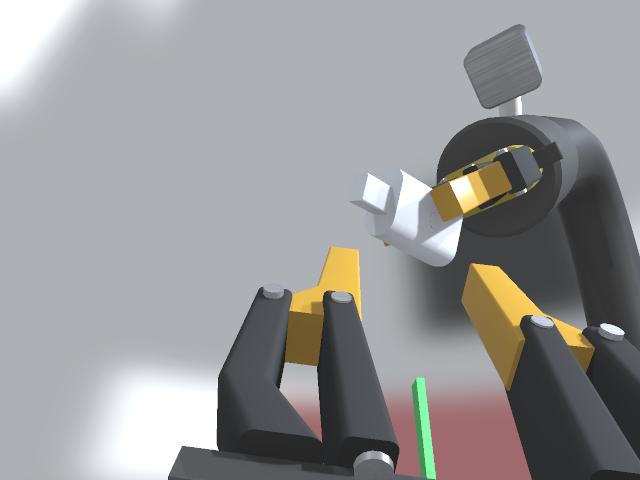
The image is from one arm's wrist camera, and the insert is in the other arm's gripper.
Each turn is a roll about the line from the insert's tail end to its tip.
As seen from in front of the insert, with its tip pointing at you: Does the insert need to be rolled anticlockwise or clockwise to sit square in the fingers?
Anticlockwise
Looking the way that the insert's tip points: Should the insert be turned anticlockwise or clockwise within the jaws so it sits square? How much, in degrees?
Clockwise, 23°
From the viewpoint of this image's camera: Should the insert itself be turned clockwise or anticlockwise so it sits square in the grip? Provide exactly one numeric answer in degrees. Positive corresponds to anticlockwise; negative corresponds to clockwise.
23
